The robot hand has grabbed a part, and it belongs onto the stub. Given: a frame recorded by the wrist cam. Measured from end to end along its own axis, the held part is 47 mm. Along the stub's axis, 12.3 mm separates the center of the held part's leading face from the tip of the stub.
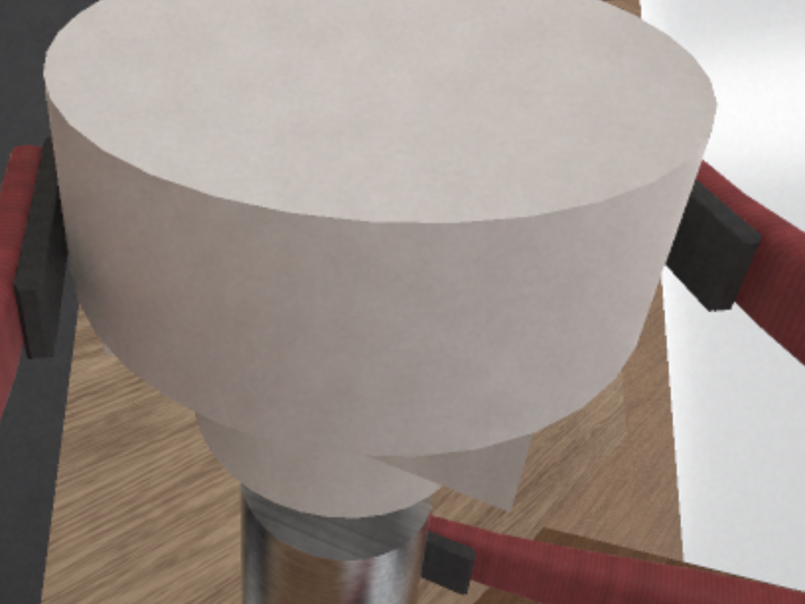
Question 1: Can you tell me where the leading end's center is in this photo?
[330, 396]
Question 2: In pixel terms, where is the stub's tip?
[335, 473]
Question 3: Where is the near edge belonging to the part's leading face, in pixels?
[321, 517]
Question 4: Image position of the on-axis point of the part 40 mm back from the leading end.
[354, 106]
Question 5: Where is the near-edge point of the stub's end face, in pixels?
[330, 559]
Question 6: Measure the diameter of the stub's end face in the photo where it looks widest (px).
195 px
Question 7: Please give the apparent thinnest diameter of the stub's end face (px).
153 px
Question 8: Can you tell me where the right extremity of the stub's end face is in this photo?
[433, 486]
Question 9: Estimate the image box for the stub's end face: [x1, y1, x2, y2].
[240, 404, 432, 560]
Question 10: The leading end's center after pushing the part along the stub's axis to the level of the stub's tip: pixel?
[325, 466]
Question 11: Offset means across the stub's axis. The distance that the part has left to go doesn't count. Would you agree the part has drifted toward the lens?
No
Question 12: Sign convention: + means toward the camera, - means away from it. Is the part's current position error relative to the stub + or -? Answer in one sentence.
The error is -.
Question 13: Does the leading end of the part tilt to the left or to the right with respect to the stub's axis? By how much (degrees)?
left, 1.1°
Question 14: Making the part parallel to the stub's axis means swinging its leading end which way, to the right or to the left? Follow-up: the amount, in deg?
right, 1.1°
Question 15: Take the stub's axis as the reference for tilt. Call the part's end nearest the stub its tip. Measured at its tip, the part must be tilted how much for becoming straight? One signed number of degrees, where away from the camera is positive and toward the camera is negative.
-3.2°
